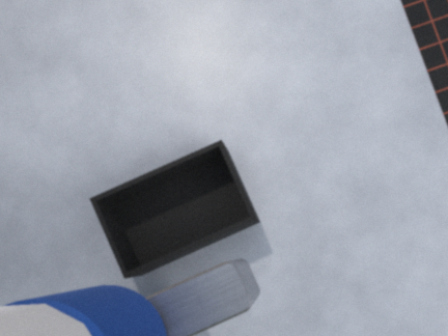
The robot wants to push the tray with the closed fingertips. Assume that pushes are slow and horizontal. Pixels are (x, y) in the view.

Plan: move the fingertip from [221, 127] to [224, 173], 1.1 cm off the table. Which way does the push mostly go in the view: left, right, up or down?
down

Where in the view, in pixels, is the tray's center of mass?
[180, 211]

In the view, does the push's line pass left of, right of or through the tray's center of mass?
Right of it

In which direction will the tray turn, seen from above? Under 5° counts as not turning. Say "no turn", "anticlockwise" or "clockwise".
clockwise
